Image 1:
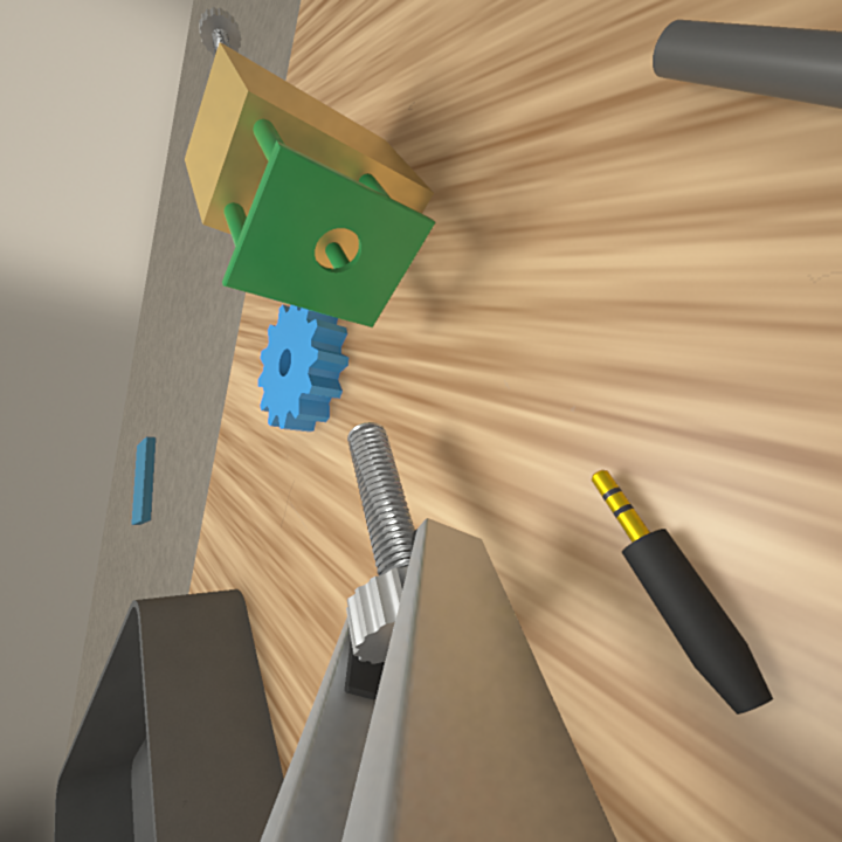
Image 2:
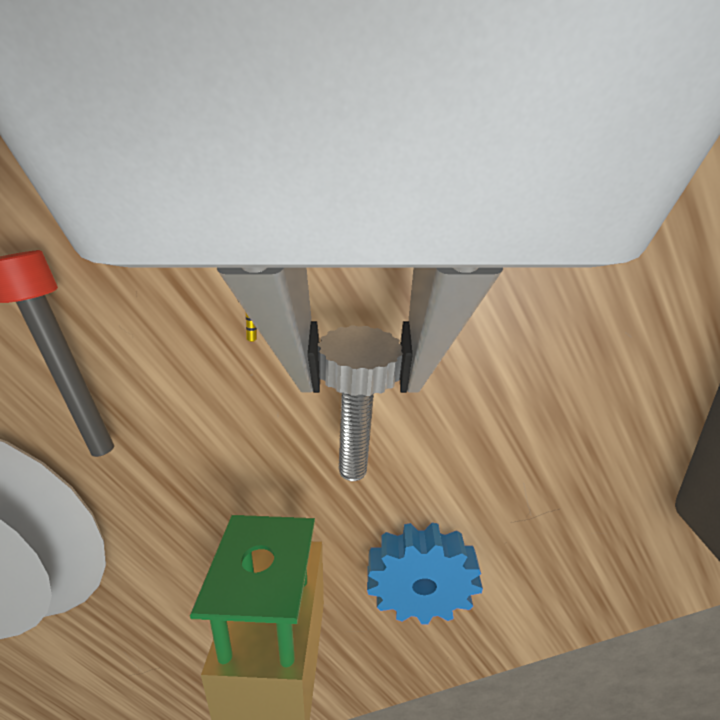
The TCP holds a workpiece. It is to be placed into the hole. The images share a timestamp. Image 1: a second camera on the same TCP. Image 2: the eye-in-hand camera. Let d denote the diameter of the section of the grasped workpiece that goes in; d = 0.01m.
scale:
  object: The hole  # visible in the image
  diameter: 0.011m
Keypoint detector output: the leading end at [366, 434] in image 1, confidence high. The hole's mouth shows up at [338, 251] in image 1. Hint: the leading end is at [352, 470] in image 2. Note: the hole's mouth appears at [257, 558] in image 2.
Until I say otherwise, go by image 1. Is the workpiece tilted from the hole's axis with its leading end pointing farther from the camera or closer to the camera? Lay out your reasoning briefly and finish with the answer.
Leading end at [366, 434]
30 mm back along its center line: [394, 540]
If it were straight, that would be at [412, 537]
The difference has a component of 4.5 px closer to the camera
At about 2.04 px/mm, that's 4.5 / 2.04 = 2.2 mm
Its back end leans asin(2.2 / 30) = 4° that way, so its leading end points farther from the camera
Answer: Farther

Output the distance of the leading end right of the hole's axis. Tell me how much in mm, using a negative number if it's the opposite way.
-13.5

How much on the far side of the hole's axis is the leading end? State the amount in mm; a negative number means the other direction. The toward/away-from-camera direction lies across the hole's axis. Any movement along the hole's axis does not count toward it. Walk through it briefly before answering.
Image 1: leading end at [366, 434], hole at [338, 251]
Image 2: leading end at [352, 470], hole at [257, 558]
Let g be the gap along the axis, d the offset away from image 1's camera, and s the offset to the right in image 1
s ≈ -13.5 mm
In image 1 it looks 40.0 mm out along the axis: 0.55 g + 0.83 d + 0.08 s = 40.0
In image 2 it looks 34.4 mm across the axis (right is positive): 0.88 d - 0.48 s = 34.4
Solving: g = 26.8 mm, d = 31.7 mm
Answer: +31.7

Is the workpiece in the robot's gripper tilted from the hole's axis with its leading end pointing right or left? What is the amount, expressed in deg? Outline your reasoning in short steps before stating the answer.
Leading end at [366, 434]
30 mm back along its center line: [394, 540]
If it were straight, that would be at [412, 537]
The difference has a component of 17.6 px left
At about 4.77 px/mm, that's 17.6 / 4.77 = 3.7 mm
Its back end leans asin(3.7 / 30) = 7° that way, so its leading end points right
Answer: Right, 7°
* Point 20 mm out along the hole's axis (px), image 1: [367, 301]
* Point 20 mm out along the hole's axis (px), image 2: [252, 513]
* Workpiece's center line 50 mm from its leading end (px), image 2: [360, 345]
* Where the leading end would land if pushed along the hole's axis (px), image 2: [351, 528]
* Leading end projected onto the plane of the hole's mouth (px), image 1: [335, 365]

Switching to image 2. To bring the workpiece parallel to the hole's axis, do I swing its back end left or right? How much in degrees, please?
Left, 1°
